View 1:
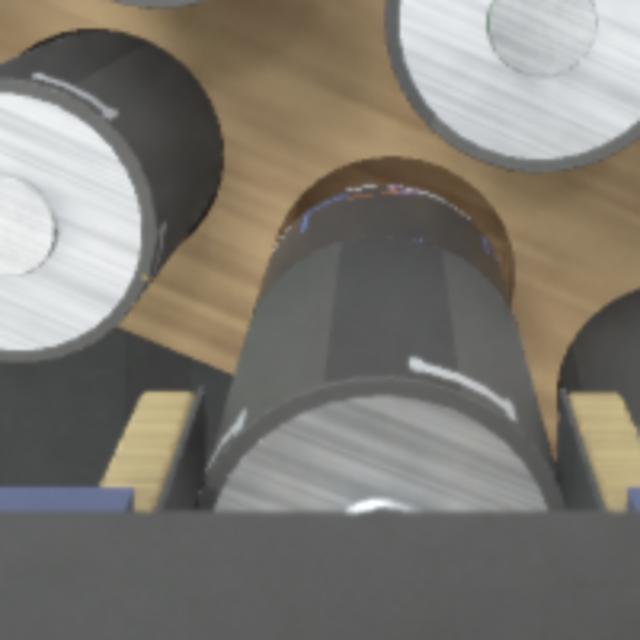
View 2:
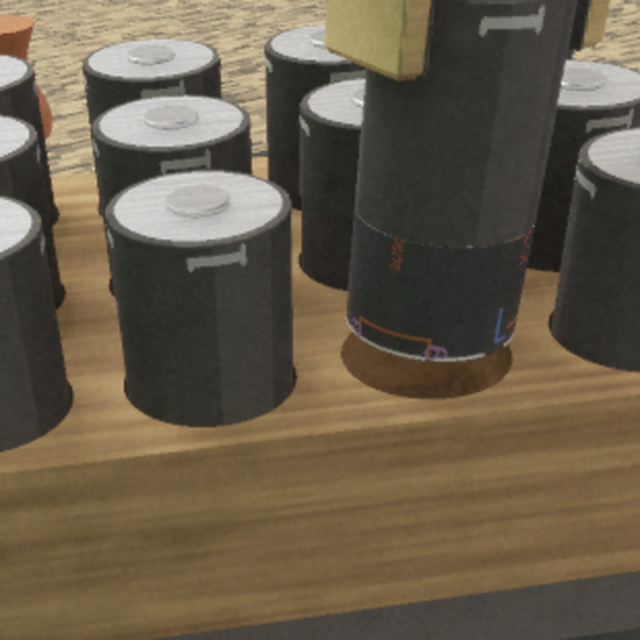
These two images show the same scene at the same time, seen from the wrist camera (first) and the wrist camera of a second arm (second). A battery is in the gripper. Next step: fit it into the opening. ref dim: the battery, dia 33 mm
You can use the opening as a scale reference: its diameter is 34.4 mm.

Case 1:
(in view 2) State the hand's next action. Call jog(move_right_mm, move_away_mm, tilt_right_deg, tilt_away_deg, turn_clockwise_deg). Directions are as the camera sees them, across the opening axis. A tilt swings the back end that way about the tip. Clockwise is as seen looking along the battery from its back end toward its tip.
jog(-0.2, 1.4, -3, -2, 0)
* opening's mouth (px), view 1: [392, 274]
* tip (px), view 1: [383, 302]
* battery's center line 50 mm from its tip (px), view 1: [381, 490]
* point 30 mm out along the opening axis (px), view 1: [378, 359]
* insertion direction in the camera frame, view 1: [0.04, -0.21, 0.98]
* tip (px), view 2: [429, 321]
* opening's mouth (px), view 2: [426, 353]
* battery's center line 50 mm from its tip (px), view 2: [466, 49]
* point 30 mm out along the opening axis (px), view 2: [437, 210]
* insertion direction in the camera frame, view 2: [0.04, 0.76, 0.65]
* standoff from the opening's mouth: 7.9 mm
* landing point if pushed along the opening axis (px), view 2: [426, 357]
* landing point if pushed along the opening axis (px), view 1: [387, 282]
